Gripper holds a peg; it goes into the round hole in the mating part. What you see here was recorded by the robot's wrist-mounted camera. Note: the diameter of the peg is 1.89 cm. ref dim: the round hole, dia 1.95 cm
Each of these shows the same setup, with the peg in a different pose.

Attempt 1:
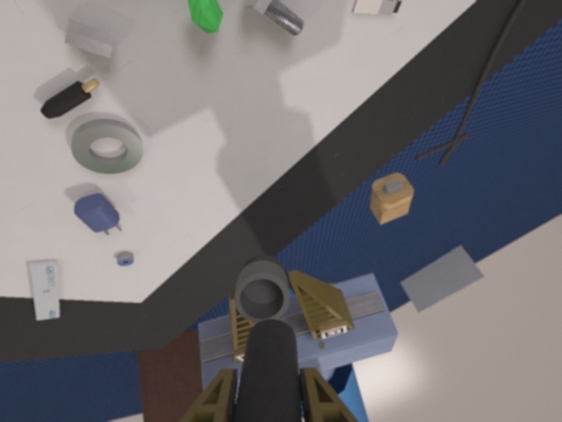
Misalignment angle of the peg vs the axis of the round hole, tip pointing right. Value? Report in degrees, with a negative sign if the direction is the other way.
2

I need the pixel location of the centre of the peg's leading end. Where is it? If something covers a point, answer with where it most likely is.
[271, 339]

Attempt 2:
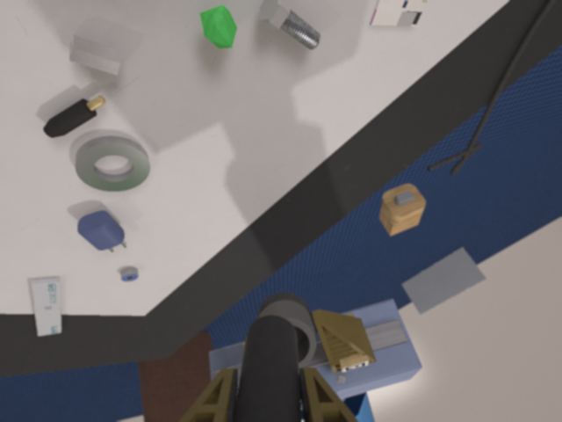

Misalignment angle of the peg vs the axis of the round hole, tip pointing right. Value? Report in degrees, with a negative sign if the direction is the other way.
2

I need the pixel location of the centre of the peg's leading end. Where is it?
[271, 334]

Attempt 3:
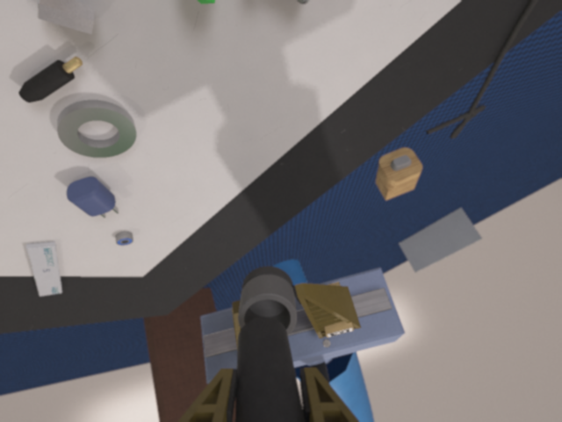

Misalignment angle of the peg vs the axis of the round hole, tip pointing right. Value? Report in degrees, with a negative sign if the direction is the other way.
-4

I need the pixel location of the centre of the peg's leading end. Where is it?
[262, 337]

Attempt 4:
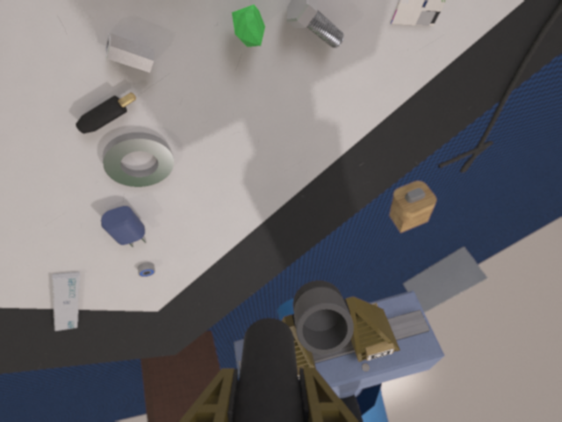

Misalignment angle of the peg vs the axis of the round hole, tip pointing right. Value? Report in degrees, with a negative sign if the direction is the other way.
0

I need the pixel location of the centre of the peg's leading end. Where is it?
[268, 338]

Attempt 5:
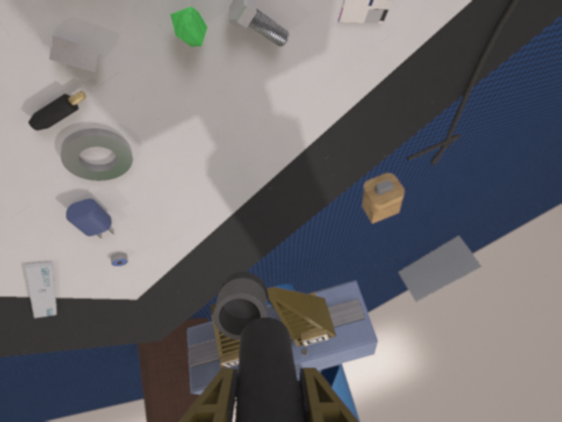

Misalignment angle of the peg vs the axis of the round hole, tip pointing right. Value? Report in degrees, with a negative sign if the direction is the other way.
-3

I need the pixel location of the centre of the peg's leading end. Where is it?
[265, 337]
